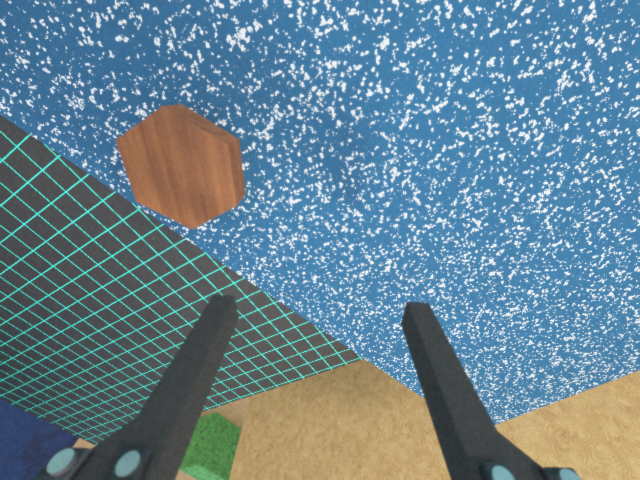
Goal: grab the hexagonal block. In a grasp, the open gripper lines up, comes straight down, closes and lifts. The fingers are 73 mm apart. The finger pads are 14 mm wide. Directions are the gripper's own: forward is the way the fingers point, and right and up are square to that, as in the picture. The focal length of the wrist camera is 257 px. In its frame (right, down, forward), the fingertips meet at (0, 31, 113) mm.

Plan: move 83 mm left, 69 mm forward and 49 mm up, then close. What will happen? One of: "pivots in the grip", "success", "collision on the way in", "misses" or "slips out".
success
